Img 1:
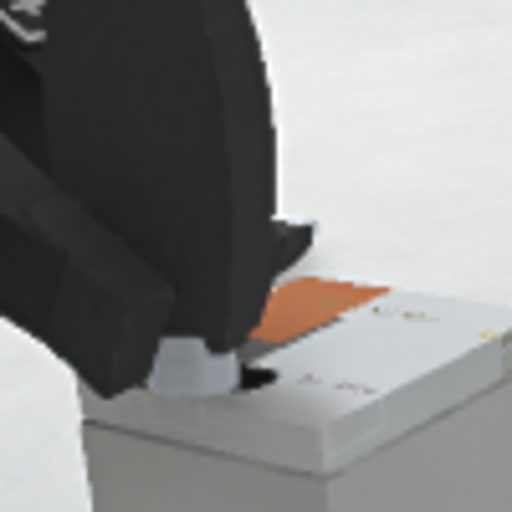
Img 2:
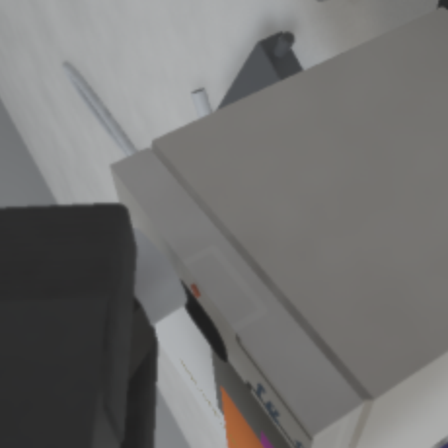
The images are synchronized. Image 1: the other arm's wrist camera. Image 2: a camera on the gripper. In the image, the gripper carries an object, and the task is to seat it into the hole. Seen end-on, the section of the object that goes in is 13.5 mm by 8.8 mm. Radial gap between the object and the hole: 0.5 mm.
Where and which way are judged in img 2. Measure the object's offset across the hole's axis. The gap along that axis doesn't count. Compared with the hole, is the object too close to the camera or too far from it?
Too close
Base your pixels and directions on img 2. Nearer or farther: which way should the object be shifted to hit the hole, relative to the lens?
Farther
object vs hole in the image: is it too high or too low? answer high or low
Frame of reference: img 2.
high
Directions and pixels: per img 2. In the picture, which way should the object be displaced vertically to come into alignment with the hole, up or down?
Down
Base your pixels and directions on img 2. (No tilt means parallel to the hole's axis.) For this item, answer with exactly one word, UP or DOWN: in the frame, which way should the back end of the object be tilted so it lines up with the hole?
UP
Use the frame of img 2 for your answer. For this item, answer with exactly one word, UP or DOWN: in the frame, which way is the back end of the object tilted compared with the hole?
DOWN
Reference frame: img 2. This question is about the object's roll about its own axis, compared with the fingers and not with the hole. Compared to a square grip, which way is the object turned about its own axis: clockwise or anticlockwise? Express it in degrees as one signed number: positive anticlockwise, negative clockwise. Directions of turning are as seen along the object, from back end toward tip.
12
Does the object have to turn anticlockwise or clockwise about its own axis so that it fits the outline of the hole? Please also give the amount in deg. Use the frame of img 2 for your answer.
Clockwise, 12°
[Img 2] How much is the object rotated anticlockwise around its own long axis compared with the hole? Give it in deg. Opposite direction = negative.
12
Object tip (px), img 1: (194, 387)
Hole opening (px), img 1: (235, 377)
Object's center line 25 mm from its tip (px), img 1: (170, 216)
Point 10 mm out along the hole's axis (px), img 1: (226, 313)
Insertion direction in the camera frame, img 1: [0.10, 0.94, 0.33]
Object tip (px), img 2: (159, 264)
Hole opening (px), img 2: (200, 319)
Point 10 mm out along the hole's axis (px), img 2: (140, 353)
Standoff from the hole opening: 3.1 mm
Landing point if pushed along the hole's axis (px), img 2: (180, 253)
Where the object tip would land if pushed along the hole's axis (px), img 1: (197, 407)
